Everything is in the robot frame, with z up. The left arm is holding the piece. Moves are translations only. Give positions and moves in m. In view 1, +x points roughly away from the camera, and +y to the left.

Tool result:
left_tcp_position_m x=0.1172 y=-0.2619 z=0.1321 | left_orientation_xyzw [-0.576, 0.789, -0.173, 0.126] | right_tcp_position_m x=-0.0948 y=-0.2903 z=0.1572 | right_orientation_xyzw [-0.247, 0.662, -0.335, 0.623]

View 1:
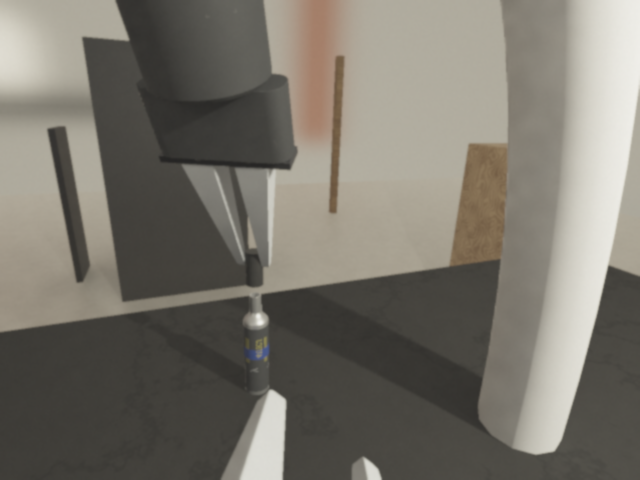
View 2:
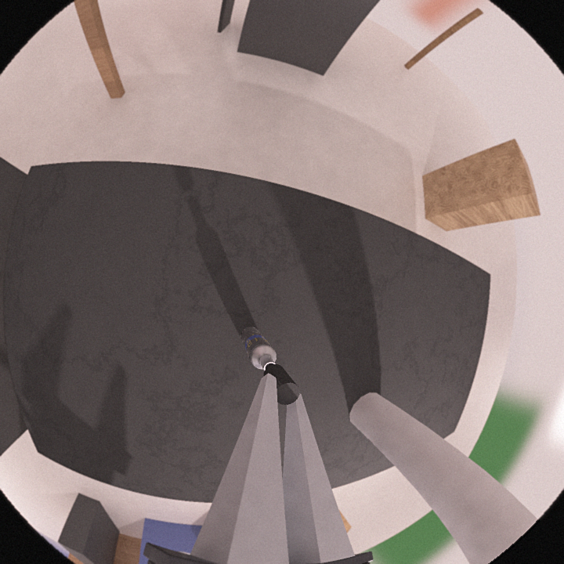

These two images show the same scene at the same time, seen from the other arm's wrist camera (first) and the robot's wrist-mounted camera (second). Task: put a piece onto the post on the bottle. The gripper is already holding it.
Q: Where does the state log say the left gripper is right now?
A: x=0.1172 y=-0.2619 z=0.1321
